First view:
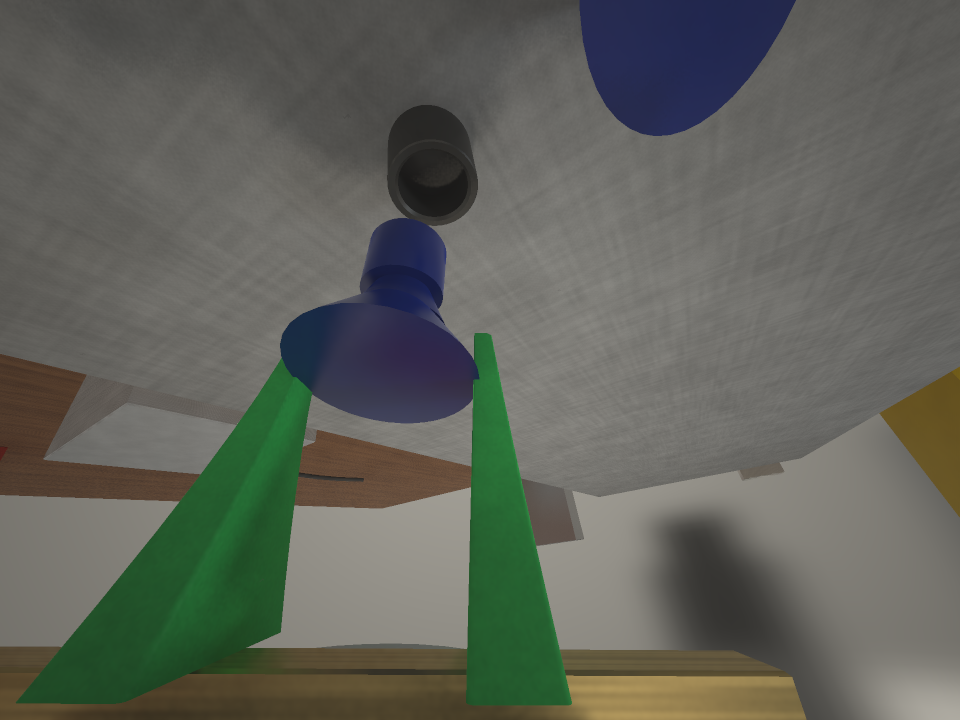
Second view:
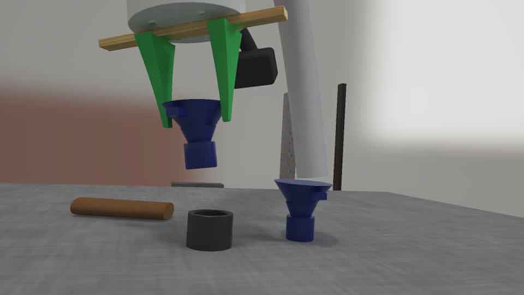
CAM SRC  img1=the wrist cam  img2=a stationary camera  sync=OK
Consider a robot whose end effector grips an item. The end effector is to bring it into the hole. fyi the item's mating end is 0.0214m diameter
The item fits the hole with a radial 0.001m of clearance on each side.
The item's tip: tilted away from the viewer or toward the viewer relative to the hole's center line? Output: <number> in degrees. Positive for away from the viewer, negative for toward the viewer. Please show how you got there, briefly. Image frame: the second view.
If it were straight, the item would be seen about 87° from end-on
It's seen about 89° from end-on
Its rear end leans 89 - 87 = 2° away from the viewer, so its tip points toward the viewer
Answer: -2

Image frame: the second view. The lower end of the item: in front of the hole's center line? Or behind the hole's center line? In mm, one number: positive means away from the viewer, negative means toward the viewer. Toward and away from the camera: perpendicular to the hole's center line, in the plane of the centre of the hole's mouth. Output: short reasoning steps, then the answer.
The second view: tip at (201, 168), hole at (210, 212)
The first view: tip at (409, 248), hole at (433, 188)
Let g be the gap along the axis, d the offset away from the second view's camera, and s the offset to the right in the second view
s ≈ -7.7 mm
In the second view it looks 29.2 mm out along the axis: 0.99 g + 0.16 d = 29.2
In the first view it looks 15.0 mm out along the axis: 0.54 g - 0.78 d - 0.33 s = 15.0
Solving: g = 28.8 mm, d = 4.0 mm
Answer: 4.0

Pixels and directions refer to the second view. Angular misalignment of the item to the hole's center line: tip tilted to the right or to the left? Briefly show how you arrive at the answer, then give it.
Tip at (201, 168)
30 mm back along its center line: (198, 124)
If it were straight, that would be at (203, 123)
The difference has a component of 5.9 px to the left
At about 1.5 px/mm, that's 5.9 / 1.5 = 3.9 mm
Its rear end leans asin(3.9 / 30) = 7° that way, so its tip points to the right
Answer: right

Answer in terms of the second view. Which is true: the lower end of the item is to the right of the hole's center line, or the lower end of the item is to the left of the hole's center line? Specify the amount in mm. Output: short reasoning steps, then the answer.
Tip at (201, 168), hole at (210, 212)
Gap along the axis ≈ 28.9 mm
Pushed straight in, it lands at (199, 211)
Its miss has a component of 11.6 px to the left
Scale that way ≈ 1.51 px/mm
Offset = 11.6 / 1.51 = 7.7 mm
Answer: left, 7.7 mm
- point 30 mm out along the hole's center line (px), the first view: (439, 250)
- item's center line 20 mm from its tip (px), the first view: (400, 302)
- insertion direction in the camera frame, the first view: [-0.13, -0.86, 0.50]
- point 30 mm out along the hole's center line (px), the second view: (213, 167)
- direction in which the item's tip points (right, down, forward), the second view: [0.08, 1.00, -0.03]
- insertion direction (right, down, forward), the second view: [-0.05, 1.00, -0.01]
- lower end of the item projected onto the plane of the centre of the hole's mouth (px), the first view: (407, 187)
